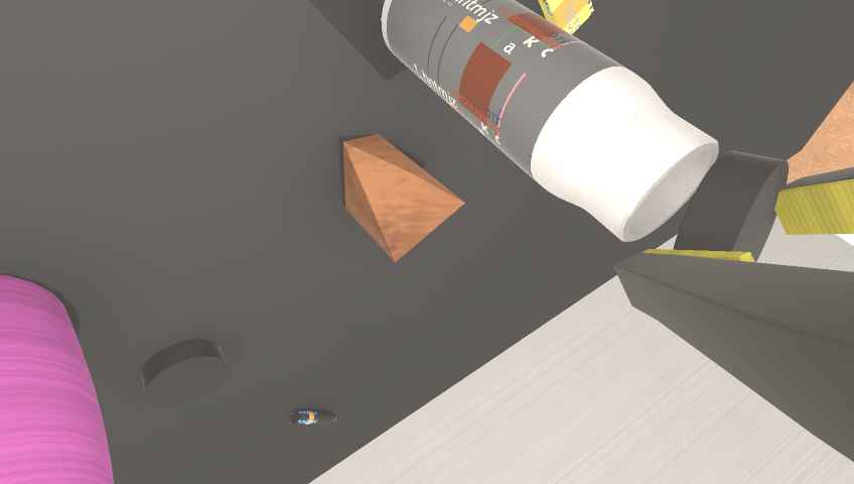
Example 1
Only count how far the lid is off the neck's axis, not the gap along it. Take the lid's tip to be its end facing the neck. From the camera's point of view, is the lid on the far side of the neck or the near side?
The far side
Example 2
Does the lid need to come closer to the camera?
Yes.
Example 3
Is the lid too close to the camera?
No.
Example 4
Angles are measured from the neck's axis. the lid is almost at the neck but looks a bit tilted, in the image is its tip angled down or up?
its tip is angled down.
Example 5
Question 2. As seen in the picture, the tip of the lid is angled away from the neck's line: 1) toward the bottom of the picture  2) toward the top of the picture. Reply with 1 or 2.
1
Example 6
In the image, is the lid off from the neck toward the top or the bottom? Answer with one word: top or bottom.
bottom
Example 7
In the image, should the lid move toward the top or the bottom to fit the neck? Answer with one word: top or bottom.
top
